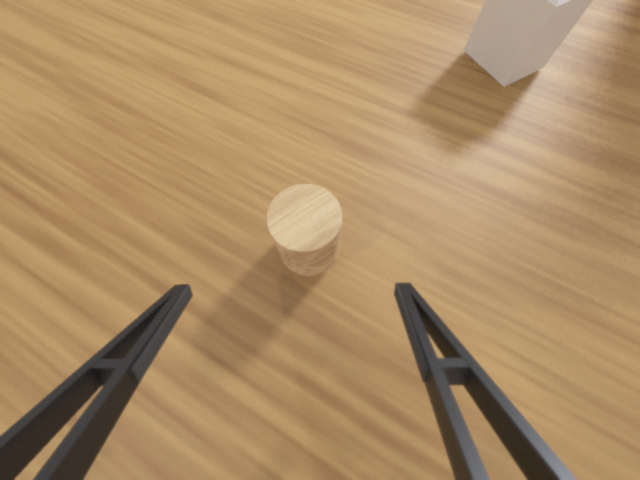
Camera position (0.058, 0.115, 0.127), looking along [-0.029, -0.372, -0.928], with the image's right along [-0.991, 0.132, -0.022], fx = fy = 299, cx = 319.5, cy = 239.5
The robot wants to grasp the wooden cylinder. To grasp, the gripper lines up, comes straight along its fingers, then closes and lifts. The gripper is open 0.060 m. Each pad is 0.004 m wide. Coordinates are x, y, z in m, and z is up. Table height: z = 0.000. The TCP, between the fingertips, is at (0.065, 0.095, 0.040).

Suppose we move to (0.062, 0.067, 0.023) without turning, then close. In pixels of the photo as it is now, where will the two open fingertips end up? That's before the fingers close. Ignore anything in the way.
(220, 226) and (377, 224)

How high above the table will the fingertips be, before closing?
0.023 m

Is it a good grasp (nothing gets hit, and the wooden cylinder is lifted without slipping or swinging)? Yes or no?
Yes

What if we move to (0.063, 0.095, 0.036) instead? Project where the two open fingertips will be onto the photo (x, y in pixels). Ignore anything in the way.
(204, 291) and (399, 290)

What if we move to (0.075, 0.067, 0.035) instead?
(170, 218) and (344, 216)
